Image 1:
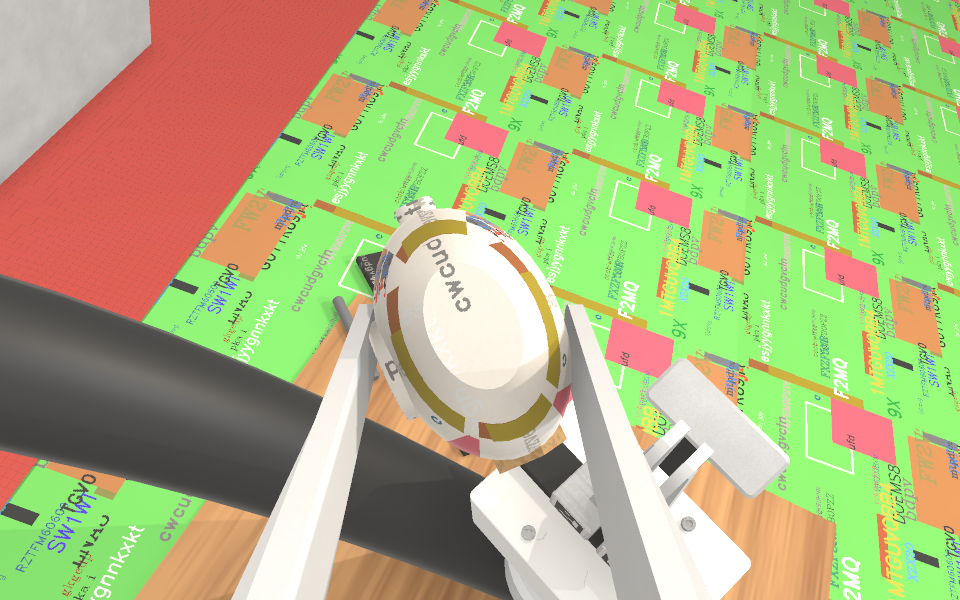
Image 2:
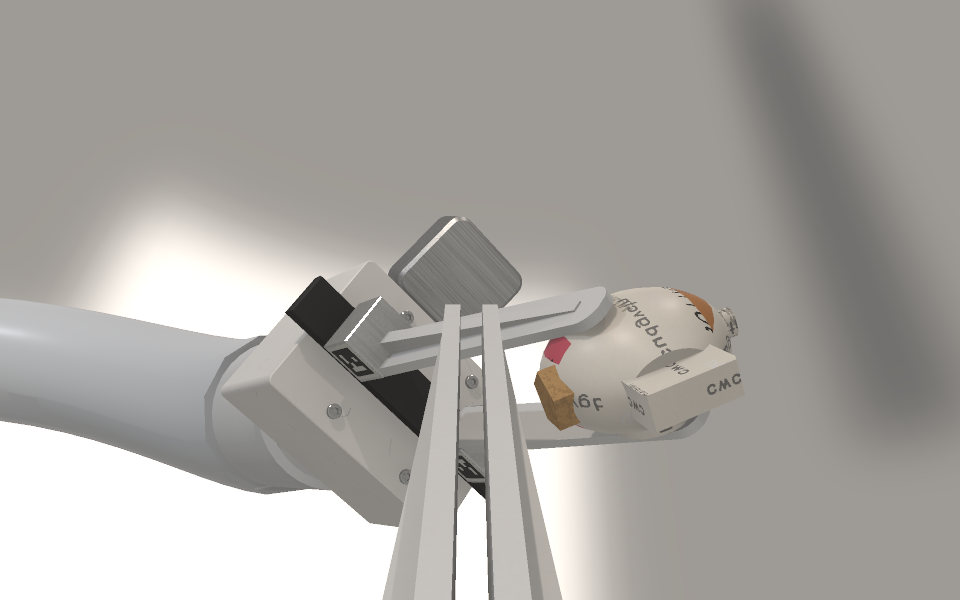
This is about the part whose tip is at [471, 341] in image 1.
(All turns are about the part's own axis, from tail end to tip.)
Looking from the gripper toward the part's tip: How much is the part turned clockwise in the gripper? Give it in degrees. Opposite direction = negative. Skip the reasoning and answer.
-25

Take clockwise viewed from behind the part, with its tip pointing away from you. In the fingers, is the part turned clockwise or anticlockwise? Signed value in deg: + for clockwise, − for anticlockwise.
-25
